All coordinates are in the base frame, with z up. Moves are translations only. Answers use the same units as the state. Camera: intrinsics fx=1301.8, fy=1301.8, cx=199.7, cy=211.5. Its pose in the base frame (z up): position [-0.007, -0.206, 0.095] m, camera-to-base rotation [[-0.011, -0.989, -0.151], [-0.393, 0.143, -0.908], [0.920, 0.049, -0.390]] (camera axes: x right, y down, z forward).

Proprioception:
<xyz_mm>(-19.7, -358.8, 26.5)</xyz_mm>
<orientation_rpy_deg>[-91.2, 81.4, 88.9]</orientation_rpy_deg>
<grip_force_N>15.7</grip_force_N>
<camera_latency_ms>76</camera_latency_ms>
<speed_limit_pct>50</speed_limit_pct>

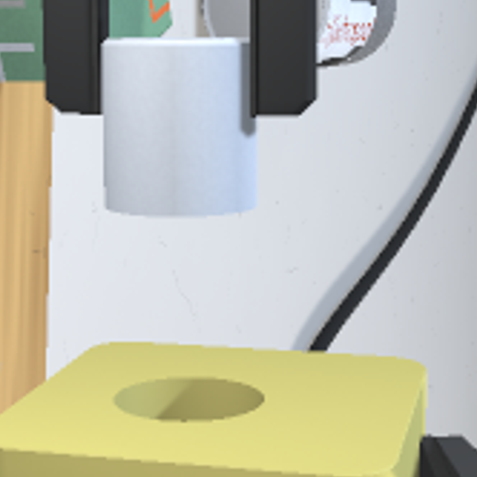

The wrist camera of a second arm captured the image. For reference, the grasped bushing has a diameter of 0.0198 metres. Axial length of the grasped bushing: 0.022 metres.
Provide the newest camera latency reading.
76 ms
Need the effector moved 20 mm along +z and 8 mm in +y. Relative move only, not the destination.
(0.0, 8.0, 20.0)
